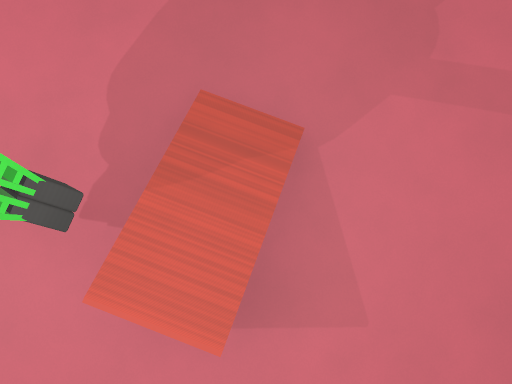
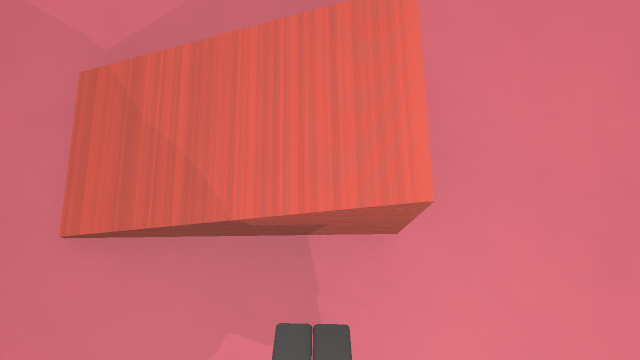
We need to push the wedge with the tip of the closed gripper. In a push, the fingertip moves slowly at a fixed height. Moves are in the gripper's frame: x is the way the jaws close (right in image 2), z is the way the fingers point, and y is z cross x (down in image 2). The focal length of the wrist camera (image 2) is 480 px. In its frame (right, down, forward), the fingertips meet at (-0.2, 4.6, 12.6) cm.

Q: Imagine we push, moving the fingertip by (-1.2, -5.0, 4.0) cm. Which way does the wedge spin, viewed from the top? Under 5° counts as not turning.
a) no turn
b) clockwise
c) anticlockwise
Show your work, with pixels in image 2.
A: The push goes from (312, 354) to (275, 123).
In image 2, it goes mostly up.
The center of mass is at (277, 134).
The push's line passes through the center of mass.
Pushing up, through the center of mass, slides it with almost no turn.
Answer: a

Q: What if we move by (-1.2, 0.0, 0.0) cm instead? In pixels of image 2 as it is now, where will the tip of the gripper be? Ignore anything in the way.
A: (265, 353)

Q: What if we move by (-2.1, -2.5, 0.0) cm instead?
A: (225, 271)
